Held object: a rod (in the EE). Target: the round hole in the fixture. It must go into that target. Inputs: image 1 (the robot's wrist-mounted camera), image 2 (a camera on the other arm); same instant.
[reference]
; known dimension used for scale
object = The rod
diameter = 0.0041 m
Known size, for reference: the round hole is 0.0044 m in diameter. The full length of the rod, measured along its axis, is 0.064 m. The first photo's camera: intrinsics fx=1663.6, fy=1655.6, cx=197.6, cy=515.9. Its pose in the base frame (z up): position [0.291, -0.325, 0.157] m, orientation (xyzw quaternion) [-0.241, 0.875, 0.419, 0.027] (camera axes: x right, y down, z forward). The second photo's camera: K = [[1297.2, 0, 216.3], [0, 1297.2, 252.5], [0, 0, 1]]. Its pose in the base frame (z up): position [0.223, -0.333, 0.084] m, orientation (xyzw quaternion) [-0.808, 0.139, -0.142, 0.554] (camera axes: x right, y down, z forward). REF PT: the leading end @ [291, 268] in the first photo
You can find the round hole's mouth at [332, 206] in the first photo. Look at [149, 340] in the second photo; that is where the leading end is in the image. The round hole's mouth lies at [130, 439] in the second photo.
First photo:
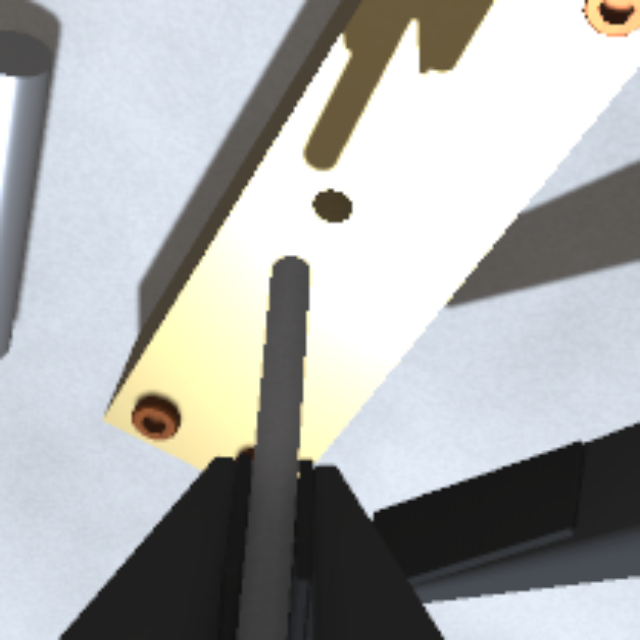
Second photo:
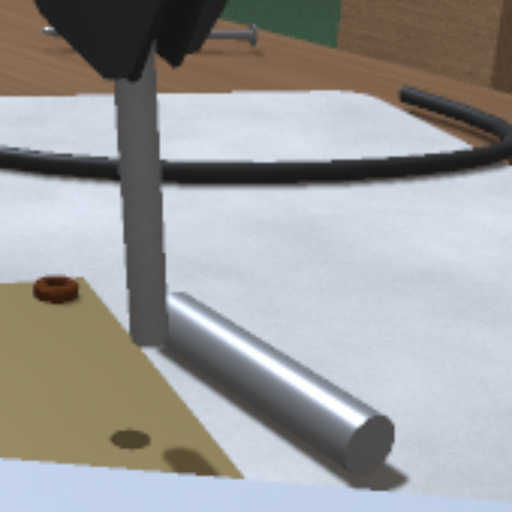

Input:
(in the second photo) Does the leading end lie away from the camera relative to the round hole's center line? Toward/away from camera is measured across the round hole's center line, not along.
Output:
Yes

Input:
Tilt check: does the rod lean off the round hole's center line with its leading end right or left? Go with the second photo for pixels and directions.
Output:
Right

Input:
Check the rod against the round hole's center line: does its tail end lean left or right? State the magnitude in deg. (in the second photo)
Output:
Left, 6°

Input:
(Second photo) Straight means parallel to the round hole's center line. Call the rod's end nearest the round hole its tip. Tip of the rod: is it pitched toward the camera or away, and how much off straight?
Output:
Away, 7°

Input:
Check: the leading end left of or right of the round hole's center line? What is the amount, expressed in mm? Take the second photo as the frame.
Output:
Right, 1.4 mm
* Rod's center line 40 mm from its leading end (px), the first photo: [267, 562]
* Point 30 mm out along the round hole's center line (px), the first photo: [269, 397]
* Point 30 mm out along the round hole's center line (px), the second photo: [146, 171]
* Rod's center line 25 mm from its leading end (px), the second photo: [137, 119]
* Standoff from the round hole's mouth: 11.0 mm
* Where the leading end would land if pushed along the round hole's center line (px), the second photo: [144, 433]
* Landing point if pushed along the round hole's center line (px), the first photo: [313, 203]
